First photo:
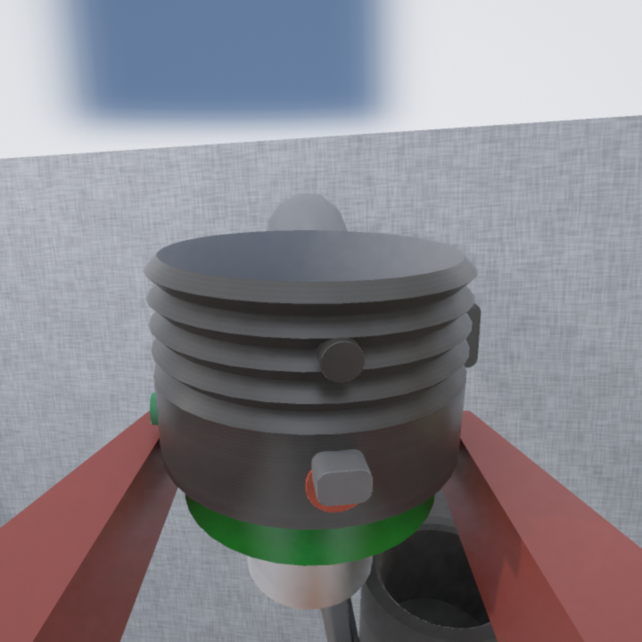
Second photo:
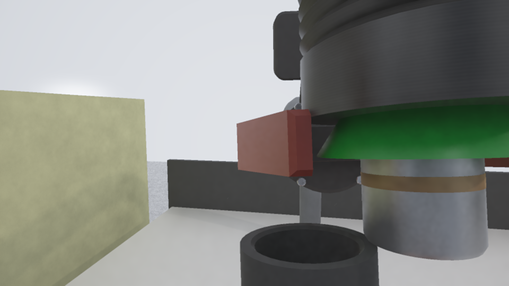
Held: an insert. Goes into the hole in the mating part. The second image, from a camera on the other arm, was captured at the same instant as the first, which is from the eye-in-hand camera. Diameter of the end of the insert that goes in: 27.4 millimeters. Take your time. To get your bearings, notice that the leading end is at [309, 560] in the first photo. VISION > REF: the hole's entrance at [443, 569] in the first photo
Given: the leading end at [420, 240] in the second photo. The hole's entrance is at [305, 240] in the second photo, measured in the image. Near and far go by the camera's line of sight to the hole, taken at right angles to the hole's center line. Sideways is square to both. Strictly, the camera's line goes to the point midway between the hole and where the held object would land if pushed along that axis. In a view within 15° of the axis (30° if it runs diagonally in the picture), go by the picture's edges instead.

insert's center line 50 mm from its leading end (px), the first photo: [310, 349]
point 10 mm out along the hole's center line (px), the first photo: [447, 531]
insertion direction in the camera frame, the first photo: [-0.01, 0.95, 0.31]
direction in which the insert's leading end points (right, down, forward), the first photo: [-0.01, 0.95, 0.31]
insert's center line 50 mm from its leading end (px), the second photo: [411, 48]
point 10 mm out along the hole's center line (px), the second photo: [304, 203]
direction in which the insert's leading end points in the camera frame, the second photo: [0.03, 1.00, -0.01]
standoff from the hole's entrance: 0.000 m
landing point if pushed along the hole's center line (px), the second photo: [420, 240]
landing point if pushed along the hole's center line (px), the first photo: [309, 561]
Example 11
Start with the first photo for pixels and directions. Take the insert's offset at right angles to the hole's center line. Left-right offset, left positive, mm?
29 mm
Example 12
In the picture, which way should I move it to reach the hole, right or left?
right
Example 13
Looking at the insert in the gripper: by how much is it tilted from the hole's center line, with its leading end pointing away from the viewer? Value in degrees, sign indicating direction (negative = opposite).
0
